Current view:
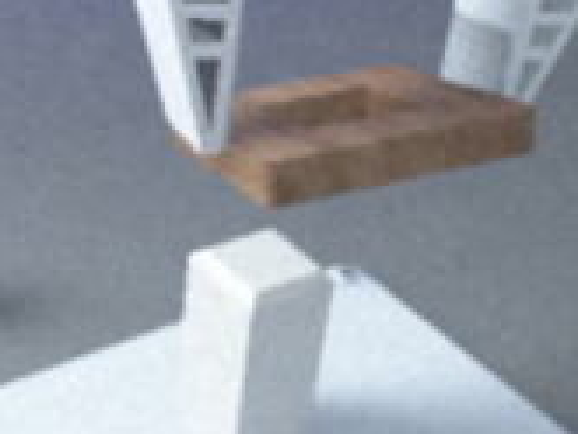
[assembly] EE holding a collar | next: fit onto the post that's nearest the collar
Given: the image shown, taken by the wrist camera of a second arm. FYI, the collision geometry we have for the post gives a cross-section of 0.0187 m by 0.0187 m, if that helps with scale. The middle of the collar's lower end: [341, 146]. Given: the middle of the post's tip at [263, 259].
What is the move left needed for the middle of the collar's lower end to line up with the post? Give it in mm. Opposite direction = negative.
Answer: 10.4
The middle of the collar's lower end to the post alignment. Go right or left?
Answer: Left
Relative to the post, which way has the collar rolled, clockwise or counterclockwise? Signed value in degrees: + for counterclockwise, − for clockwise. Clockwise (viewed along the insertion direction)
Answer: -15
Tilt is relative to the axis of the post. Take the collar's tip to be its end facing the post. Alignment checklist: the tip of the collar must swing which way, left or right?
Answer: left
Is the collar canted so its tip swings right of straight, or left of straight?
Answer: Right
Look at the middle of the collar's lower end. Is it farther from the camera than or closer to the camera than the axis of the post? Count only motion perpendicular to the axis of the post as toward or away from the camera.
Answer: Farther
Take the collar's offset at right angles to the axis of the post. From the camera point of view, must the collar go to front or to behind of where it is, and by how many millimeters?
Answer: To front, 5.4 mm
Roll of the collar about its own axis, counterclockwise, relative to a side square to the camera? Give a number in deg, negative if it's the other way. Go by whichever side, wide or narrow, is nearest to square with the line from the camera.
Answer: 25
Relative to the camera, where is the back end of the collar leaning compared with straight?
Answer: Away from the camera
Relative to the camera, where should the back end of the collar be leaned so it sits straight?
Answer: Toward the camera
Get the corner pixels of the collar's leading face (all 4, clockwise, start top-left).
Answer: [171, 143], [395, 99], [539, 151], [267, 210]
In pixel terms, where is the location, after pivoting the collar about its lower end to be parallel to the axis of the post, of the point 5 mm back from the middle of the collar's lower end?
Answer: [345, 120]
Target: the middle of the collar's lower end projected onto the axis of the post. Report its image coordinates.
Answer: [277, 153]
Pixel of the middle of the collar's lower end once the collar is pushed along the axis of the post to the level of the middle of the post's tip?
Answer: [323, 251]
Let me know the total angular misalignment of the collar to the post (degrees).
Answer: 17°
